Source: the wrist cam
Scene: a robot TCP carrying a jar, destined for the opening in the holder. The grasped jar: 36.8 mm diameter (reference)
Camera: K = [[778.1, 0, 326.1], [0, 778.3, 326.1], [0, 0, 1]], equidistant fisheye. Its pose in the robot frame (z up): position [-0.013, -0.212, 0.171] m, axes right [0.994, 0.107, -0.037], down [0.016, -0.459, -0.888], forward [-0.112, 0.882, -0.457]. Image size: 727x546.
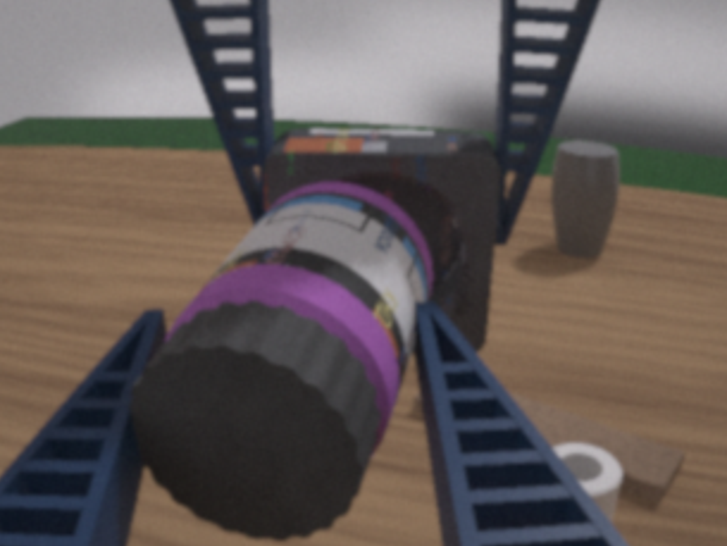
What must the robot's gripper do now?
Swing the jar's rear end 9.2° right, pivoting on its leading end. Move the jar 8 mm right and 10 mm to the far side. Then slide it straight in.

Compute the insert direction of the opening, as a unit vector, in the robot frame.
[0.00, 1.00, 0.09]

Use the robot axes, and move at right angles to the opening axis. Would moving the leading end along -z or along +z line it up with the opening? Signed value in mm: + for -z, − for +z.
+11

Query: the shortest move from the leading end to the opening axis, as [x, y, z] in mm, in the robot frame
[6.1, 1.0, -10.9]

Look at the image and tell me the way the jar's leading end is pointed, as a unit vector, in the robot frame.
[0.16, 0.99, 0.06]
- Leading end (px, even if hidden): (342, 265)
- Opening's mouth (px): (379, 259)
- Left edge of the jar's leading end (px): (265, 248)
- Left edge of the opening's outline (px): (293, 248)
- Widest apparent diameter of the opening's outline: 172 px
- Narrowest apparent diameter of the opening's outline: 151 px
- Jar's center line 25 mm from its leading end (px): (307, 328)
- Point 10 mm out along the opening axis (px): (377, 280)
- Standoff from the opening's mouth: 23 mm
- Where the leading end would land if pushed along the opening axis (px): (351, 216)
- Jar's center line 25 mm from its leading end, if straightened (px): (330, 333)
